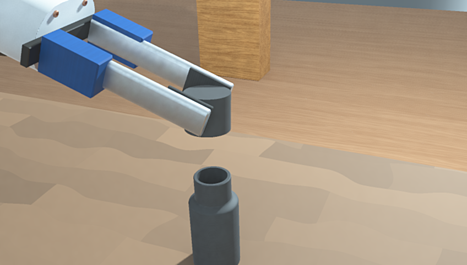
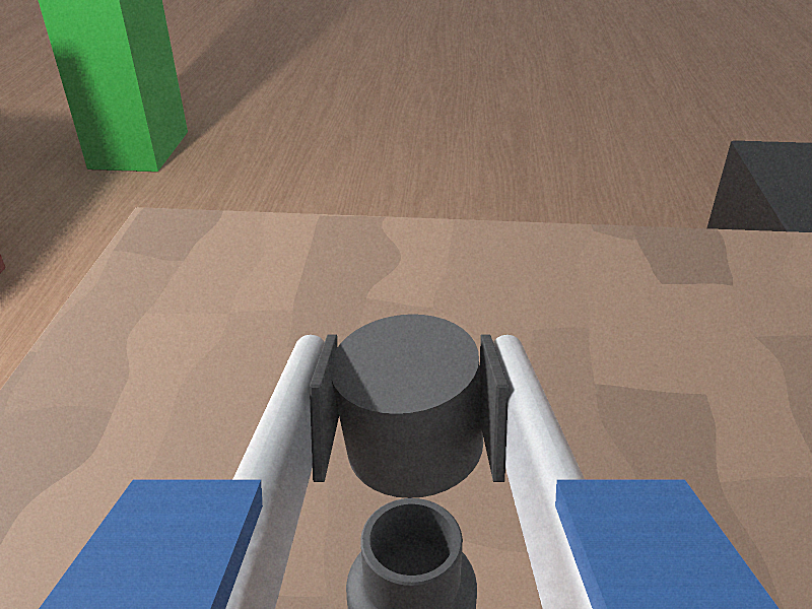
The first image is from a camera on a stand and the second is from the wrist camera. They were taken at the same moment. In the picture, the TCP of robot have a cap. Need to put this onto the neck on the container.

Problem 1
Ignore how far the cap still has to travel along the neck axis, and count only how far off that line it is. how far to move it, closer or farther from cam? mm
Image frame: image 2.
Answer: farther, 1 mm
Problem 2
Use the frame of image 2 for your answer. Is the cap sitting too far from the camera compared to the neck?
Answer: No
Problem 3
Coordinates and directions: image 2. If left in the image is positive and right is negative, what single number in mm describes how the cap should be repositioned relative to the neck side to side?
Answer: +1 mm
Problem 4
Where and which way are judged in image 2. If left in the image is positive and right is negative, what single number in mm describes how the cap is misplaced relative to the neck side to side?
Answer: -1 mm
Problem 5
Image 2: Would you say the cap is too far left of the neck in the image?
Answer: No
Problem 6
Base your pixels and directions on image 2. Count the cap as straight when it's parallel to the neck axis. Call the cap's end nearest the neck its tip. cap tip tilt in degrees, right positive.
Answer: 5
